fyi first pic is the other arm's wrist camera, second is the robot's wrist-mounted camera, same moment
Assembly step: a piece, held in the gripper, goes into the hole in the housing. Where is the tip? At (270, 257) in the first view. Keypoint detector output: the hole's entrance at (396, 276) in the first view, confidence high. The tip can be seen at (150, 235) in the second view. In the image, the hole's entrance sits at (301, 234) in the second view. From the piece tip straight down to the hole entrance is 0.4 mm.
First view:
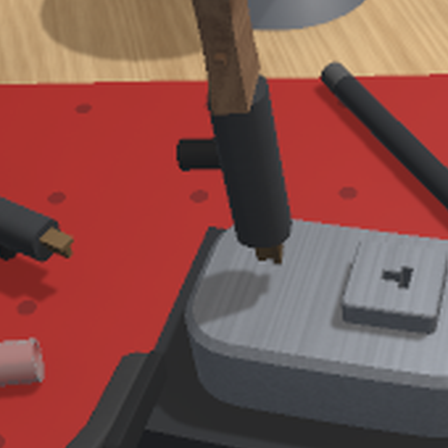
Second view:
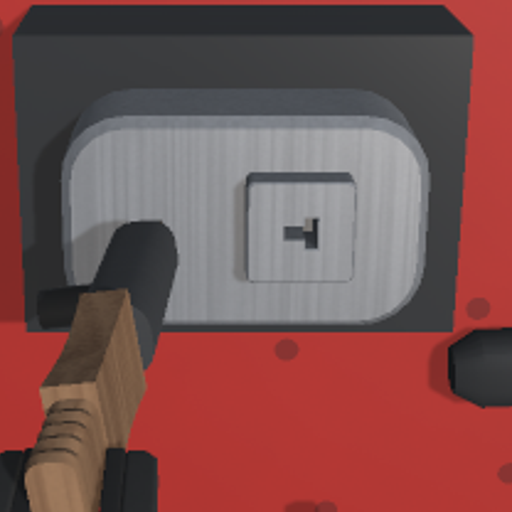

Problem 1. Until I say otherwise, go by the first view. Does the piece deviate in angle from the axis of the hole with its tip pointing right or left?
right
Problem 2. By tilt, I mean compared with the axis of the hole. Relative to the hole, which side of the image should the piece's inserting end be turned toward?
Left
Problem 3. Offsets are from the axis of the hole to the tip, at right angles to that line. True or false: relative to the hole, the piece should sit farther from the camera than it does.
False
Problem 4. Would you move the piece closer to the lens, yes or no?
Yes
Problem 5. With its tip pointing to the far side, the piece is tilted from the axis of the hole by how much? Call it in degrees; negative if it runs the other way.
-3
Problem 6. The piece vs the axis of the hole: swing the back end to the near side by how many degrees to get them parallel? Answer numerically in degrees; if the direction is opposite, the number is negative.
3
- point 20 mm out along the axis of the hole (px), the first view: (396, 203)
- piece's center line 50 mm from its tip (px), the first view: (229, 48)
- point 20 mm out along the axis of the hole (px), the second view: (312, 284)
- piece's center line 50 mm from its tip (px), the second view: (103, 371)
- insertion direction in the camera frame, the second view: [0.00, -0.29, 0.96]
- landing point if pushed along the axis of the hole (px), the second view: (150, 234)
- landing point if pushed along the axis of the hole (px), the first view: (270, 258)
